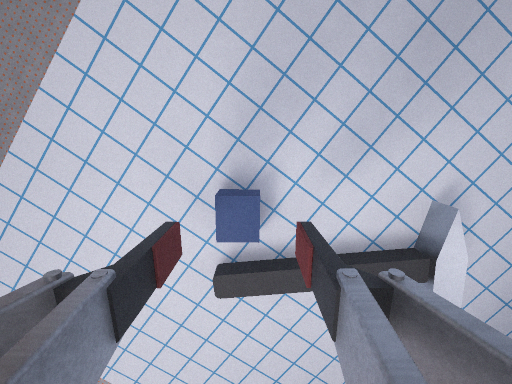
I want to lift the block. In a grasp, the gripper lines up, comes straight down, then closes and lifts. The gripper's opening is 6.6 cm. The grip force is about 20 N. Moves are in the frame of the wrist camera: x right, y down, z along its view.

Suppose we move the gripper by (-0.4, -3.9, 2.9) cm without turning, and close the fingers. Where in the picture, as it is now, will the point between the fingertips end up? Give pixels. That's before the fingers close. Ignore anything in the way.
(236, 175)

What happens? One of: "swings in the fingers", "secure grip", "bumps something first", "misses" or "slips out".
misses
